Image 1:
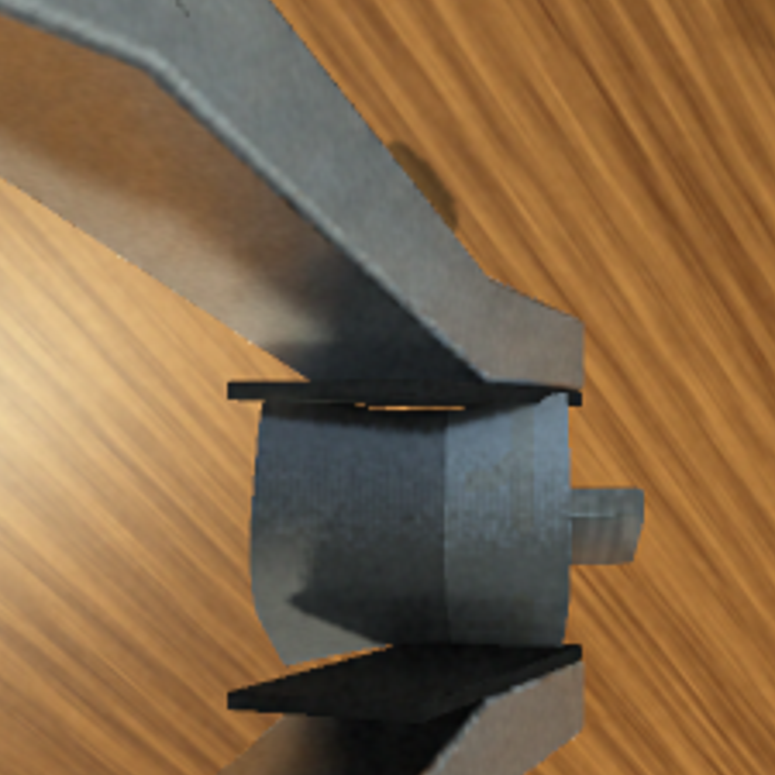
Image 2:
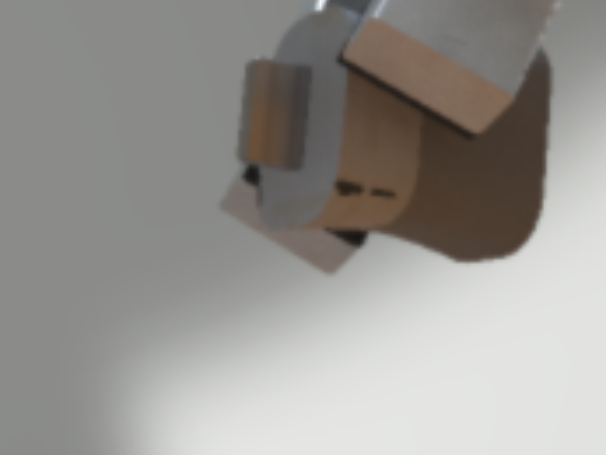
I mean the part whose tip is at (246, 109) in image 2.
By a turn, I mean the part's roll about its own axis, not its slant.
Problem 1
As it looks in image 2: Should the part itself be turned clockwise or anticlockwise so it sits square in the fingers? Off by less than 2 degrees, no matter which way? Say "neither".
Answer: Anticlockwise
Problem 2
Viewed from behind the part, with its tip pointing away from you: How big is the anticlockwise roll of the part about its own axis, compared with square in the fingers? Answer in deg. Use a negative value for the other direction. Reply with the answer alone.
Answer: 25
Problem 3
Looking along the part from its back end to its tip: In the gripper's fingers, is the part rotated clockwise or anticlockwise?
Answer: Anticlockwise
